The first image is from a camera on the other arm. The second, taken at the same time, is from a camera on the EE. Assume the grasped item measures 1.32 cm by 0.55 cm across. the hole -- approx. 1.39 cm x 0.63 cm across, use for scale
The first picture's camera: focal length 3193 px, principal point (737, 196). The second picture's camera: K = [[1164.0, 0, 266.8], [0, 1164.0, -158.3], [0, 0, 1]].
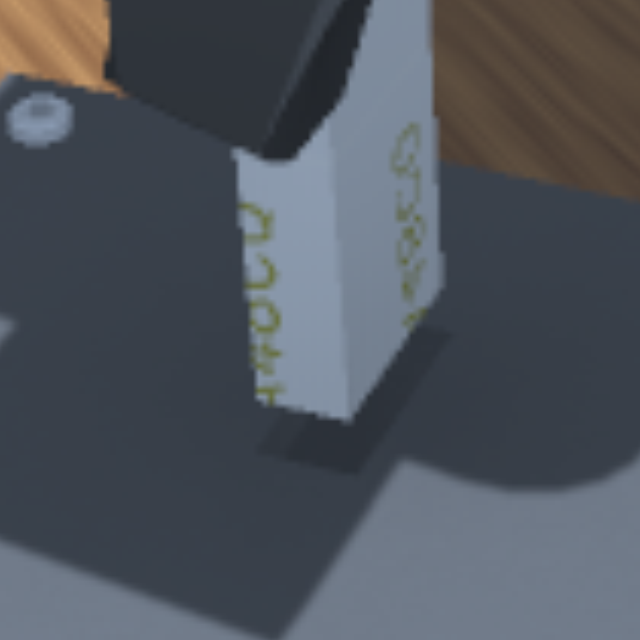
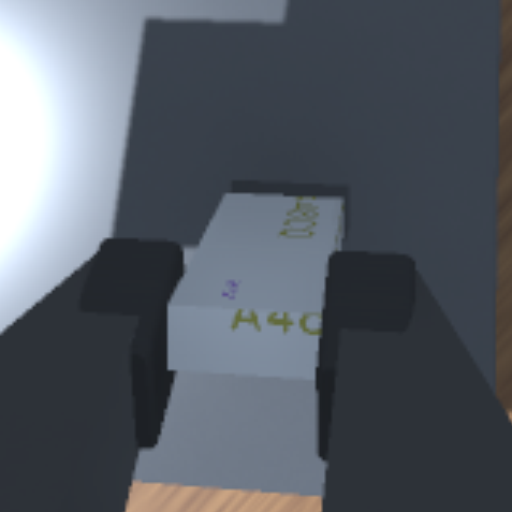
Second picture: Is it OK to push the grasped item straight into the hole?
Yes. It's lined up and straight, so slide it straight in.
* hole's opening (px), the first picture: (356, 391)
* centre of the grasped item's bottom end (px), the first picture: (351, 342)
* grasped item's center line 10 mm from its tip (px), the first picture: (342, 196)
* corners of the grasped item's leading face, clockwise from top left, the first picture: (354, 267), (441, 286), (349, 421), (257, 400)
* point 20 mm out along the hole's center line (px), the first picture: (336, 96)
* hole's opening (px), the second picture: (288, 209)
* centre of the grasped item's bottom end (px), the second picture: (283, 220)
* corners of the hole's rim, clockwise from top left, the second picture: (228, 179), (349, 185), (348, 240), (227, 234)
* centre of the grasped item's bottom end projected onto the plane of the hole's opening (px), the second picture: (286, 210)
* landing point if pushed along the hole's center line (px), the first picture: (355, 392)
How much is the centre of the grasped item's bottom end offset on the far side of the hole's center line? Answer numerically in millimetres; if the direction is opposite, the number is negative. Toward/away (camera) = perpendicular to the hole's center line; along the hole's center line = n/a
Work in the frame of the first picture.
0
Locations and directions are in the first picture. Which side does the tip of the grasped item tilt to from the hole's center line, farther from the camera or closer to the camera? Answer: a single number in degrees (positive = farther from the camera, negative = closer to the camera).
0
